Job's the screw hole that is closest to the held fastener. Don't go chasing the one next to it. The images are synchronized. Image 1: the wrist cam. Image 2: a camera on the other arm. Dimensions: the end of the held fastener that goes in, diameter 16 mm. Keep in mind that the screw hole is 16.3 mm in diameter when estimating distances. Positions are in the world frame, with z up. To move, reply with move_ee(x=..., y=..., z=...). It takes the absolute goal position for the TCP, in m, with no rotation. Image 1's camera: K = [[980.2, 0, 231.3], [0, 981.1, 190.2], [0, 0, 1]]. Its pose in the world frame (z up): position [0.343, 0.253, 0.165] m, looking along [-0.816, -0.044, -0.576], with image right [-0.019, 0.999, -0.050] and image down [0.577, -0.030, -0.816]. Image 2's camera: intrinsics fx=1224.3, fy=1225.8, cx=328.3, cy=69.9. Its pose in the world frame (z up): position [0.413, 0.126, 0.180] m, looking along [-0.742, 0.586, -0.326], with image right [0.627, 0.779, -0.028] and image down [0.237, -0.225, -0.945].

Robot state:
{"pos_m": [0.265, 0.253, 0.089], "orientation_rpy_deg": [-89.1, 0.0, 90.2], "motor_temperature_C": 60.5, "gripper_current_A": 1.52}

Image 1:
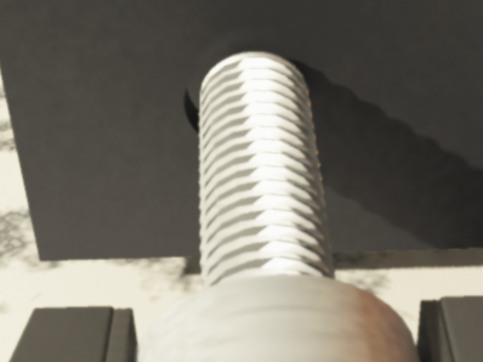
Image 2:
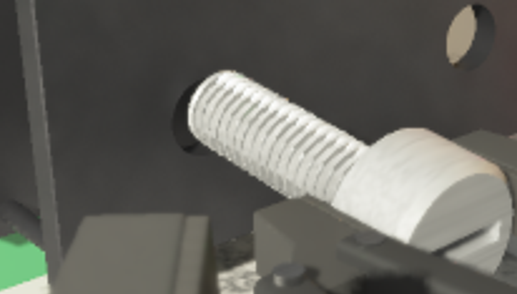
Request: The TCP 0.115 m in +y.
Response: move_ee(x=0.265, y=0.368, z=0.089)
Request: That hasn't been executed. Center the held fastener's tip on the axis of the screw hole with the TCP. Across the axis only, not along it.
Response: move_ee(x=0.265, y=0.251, z=0.087)
